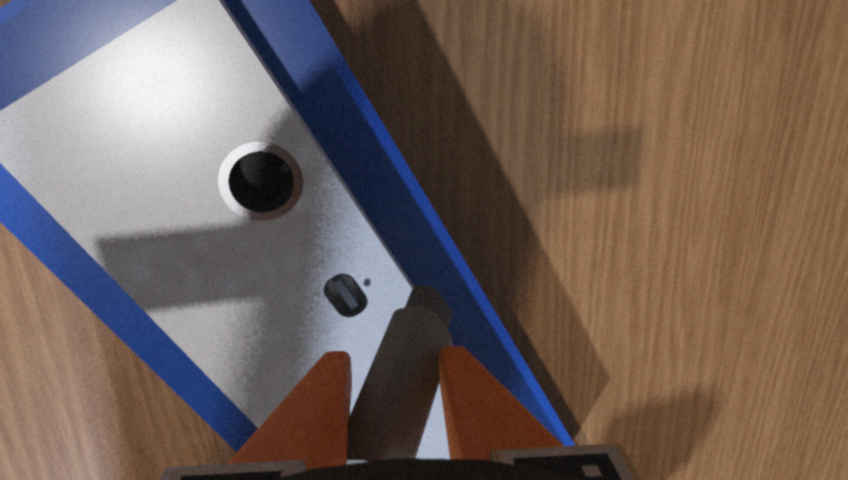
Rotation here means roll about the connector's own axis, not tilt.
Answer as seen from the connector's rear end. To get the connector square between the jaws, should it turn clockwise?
Yes
